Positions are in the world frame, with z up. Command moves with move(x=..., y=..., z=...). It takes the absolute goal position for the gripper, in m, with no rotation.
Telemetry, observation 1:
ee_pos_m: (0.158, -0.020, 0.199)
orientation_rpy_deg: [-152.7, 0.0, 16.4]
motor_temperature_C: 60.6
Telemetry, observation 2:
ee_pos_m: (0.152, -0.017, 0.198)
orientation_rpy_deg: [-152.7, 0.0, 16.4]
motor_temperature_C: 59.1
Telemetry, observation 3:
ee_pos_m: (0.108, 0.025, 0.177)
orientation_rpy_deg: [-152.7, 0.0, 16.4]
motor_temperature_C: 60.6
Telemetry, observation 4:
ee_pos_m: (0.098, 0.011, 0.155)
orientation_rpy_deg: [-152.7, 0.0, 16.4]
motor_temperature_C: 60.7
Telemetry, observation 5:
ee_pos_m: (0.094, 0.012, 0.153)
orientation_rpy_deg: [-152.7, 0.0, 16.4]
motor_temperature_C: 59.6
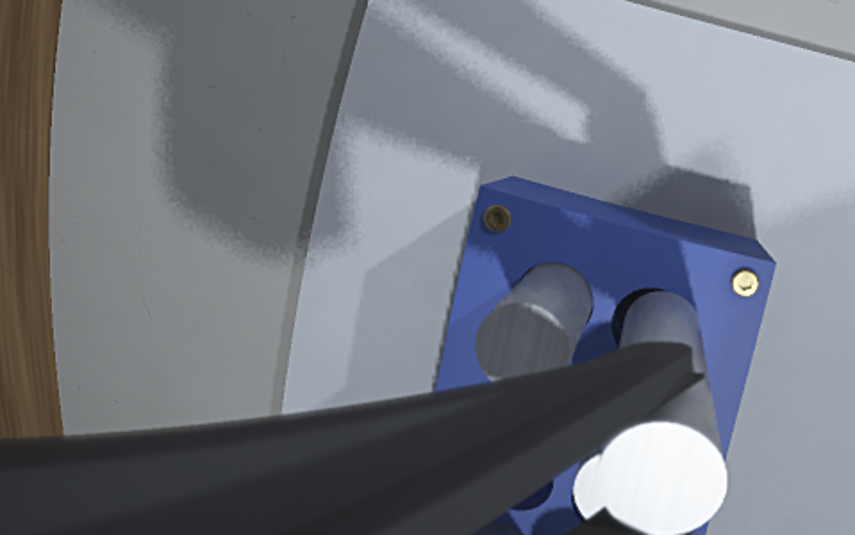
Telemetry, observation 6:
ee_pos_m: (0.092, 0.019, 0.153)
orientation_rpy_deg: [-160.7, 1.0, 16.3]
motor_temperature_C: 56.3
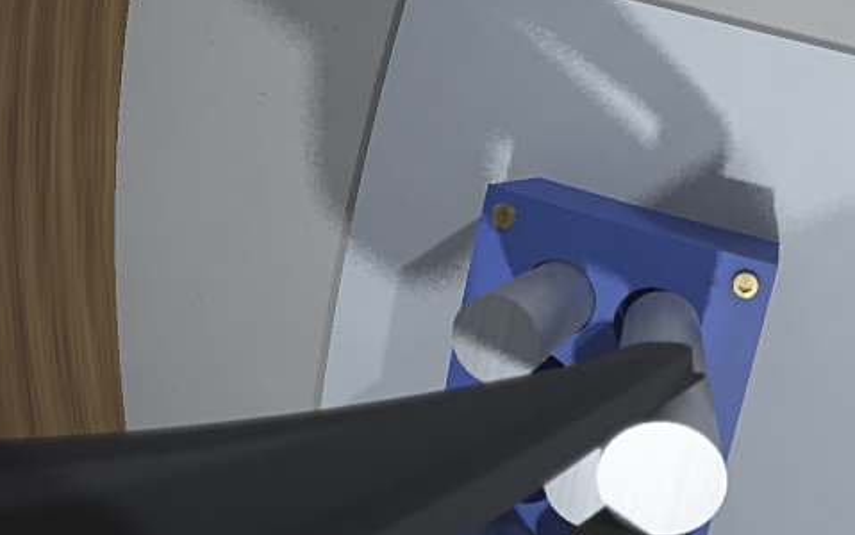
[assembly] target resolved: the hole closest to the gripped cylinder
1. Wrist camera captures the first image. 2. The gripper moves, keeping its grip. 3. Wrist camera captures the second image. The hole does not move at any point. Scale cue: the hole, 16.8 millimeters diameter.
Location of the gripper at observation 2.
(0.152, -0.017, 0.198)

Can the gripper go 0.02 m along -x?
move(x=0.072, y=0.019, z=0.153)
